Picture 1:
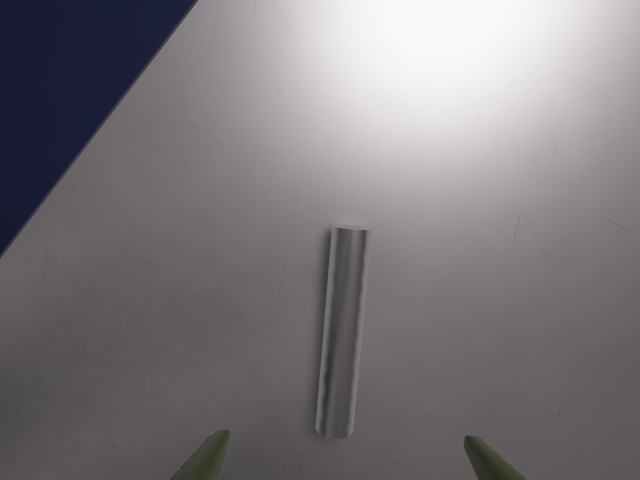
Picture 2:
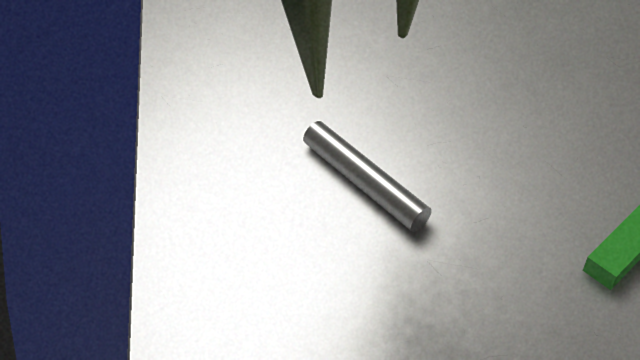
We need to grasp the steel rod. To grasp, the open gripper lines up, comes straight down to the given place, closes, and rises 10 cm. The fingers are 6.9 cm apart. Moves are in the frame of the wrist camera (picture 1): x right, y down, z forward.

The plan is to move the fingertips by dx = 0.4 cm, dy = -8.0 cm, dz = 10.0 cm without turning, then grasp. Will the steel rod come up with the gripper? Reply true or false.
false

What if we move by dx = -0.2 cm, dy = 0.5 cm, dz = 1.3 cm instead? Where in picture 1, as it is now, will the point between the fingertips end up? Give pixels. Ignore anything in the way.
(338, 437)

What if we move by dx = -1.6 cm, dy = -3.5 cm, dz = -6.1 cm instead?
(273, 386)

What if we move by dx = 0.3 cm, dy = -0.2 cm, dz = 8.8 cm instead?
(343, 358)

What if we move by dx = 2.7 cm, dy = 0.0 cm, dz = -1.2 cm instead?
(450, 459)
